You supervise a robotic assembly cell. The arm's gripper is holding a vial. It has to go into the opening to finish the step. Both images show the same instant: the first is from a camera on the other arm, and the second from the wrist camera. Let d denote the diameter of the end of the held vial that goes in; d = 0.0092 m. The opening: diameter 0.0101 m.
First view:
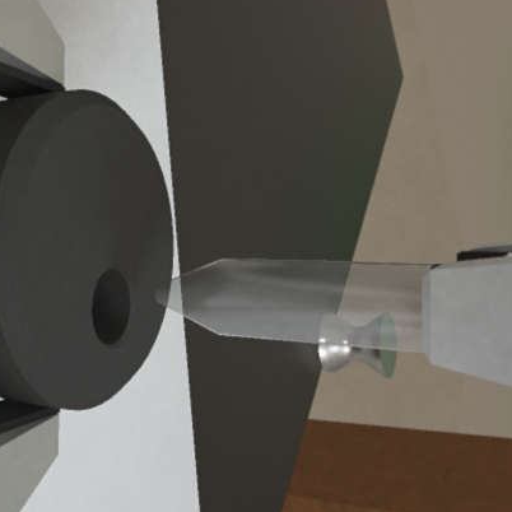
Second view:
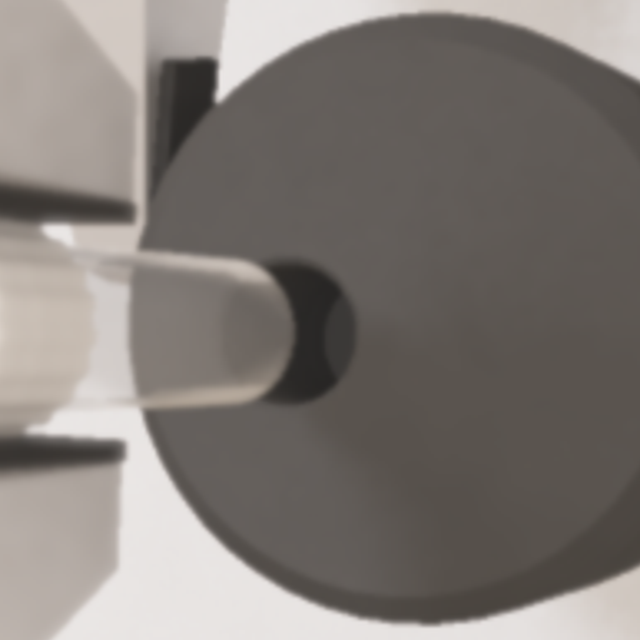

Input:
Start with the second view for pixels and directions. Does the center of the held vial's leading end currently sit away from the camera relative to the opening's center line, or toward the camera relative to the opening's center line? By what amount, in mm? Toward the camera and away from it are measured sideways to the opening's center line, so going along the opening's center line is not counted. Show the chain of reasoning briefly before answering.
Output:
The second view: tip at [276, 333], opening at [285, 334]
The first view: tip at [159, 293], opening at [114, 307]
Let g be the gap along the axis, d the offset away from the second view's camera, and s the offset downward in the second view
s ≈ -0.1 mm
In the second view it looks 0.5 mm out along the axis: 0.38 g + 0.92 d = 0.5
In the first view it looks 5.6 mm out along the axis: 0.86 g + 0.09 d + 0.5 s = 5.6
Solving: g = 6.8 mm, d = -2.3 mm
Final answer: Toward, 2.3 mm
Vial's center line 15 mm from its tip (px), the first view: [279, 299]
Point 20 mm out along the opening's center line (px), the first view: [264, 317]
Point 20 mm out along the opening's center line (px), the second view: [160, 329]
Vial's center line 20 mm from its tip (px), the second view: [142, 330]
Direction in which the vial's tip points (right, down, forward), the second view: [0.56, -0.01, 0.83]
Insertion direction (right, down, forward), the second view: [0.56, 0.00, 0.83]
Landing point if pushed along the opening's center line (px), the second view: [314, 334]
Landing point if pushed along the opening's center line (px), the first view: [113, 290]
